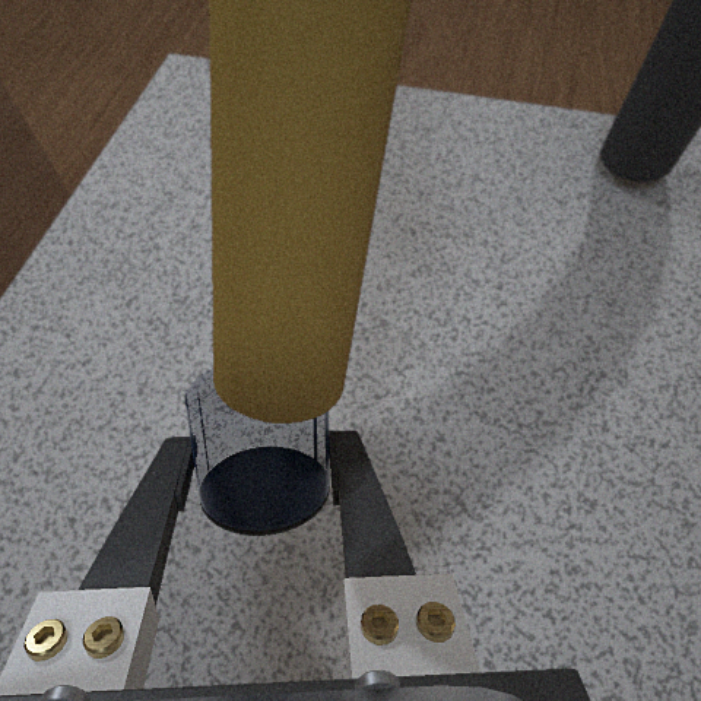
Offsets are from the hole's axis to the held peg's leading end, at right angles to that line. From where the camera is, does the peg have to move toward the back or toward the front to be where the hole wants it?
back

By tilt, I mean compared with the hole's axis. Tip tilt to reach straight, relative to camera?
11° toward the camera.

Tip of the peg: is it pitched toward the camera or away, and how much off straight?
Away, 11°

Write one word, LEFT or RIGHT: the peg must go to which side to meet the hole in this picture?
LEFT

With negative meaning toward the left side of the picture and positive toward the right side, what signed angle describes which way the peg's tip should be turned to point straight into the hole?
+6°

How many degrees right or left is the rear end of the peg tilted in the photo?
6° right.

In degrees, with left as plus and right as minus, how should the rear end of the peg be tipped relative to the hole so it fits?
+6°
